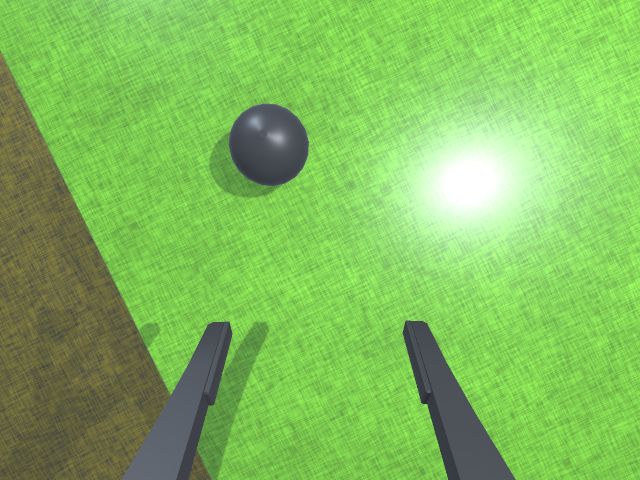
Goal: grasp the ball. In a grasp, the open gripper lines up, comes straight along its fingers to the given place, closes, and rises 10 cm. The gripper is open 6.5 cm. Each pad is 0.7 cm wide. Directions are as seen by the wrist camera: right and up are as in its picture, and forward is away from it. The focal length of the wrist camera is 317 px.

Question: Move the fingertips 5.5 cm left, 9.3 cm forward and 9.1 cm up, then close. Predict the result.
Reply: A finger hits the ball on the way in.

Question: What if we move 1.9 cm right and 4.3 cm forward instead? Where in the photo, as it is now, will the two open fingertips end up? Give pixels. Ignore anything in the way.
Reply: (291, 304) and (417, 303)

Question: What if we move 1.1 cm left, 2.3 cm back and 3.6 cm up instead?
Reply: (175, 229) and (388, 229)

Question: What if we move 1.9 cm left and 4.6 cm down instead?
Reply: (182, 448) and (354, 446)

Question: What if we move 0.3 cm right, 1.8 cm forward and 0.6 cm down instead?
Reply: (248, 328) and (398, 328)

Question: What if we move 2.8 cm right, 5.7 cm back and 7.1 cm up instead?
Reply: (292, 45) and (621, 45)

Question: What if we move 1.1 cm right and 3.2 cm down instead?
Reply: (259, 410) and (431, 409)

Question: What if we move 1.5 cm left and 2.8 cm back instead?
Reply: (153, 353) and (378, 352)
